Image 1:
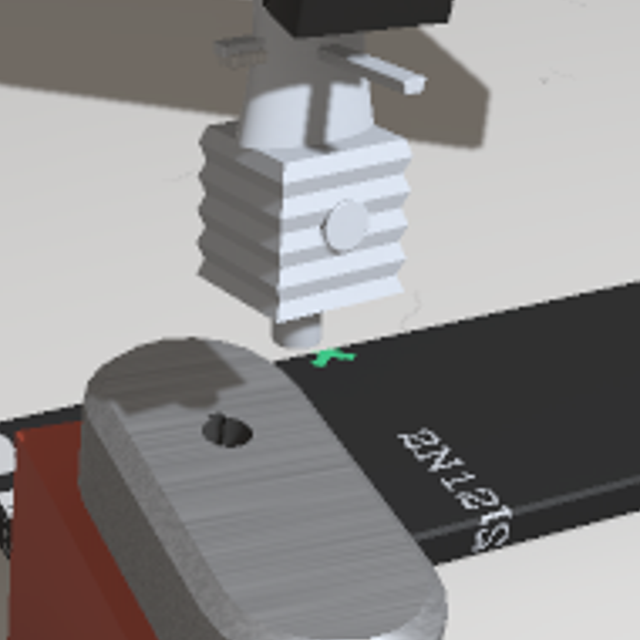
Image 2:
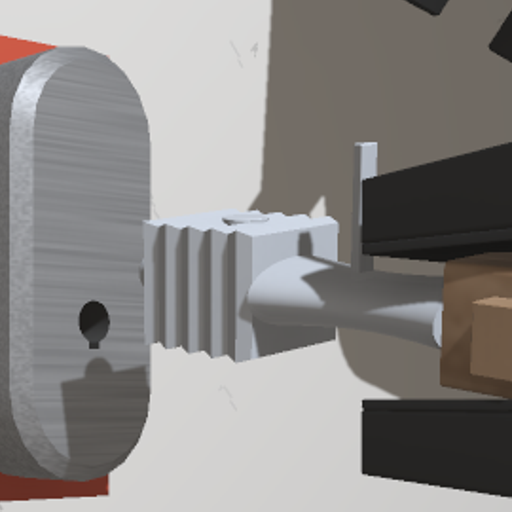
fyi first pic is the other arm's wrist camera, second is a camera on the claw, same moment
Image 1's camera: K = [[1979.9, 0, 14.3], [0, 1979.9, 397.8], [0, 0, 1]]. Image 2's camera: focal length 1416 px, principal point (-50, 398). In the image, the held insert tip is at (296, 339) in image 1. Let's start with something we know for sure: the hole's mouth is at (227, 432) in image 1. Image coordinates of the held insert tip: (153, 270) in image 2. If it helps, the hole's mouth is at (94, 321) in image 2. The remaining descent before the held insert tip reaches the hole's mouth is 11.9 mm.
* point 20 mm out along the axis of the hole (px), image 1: (250, 232)
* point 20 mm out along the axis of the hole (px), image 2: (237, 312)
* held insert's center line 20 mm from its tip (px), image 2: (315, 292)
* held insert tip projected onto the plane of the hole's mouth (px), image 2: (72, 278)
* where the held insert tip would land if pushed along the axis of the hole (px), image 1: (280, 455)

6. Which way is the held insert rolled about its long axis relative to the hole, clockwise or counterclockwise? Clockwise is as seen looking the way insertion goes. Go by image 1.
counterclockwise

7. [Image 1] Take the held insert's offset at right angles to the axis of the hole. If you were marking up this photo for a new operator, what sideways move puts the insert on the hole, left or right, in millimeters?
Left, 4.8 mm

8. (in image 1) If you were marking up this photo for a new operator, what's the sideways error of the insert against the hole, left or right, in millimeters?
Right, 4.8 mm

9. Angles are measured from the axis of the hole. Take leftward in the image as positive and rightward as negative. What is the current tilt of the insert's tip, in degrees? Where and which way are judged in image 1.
-5°

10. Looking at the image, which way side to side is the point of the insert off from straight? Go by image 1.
Right

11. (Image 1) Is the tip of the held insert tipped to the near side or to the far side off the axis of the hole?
near side

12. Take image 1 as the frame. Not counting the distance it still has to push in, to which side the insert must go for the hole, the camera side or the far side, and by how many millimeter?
To the far side, 2.5 mm.

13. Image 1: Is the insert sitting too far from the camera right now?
No
